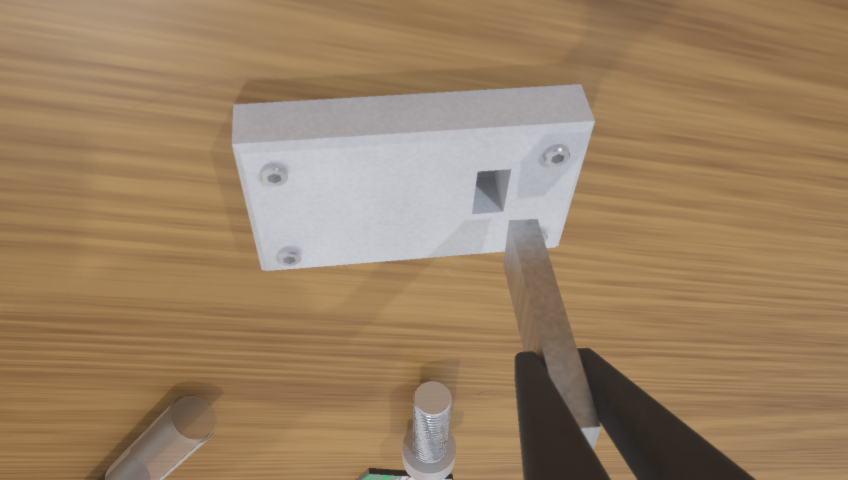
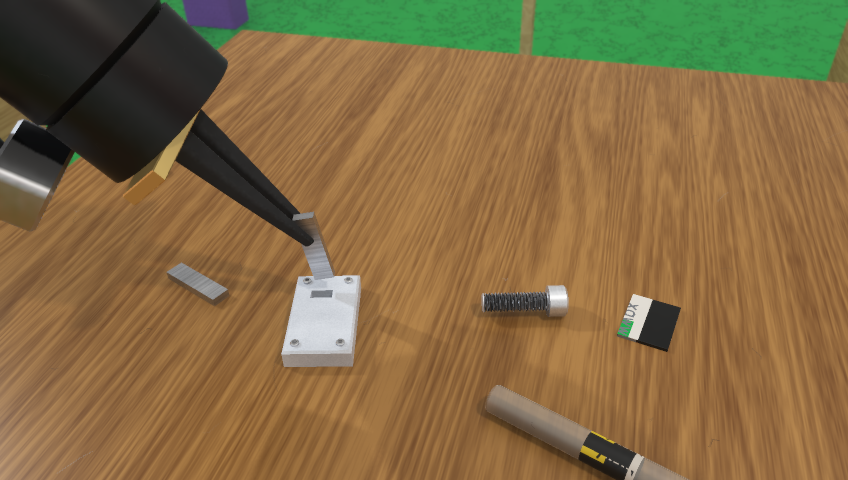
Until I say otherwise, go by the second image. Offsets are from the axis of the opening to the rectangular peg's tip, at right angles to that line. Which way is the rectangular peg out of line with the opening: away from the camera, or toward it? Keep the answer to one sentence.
It is out of line away from the camera.
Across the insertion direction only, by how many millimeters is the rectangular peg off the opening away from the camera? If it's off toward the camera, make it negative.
+2.9 mm
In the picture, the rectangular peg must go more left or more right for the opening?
More left
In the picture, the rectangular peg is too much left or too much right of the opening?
Too much right
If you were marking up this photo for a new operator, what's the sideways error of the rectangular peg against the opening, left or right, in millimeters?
Right, 2.9 mm
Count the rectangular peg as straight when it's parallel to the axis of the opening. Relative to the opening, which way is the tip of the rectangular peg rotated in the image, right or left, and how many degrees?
Right, 10 degrees
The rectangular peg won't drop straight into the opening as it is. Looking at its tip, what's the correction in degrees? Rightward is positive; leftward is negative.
-10°
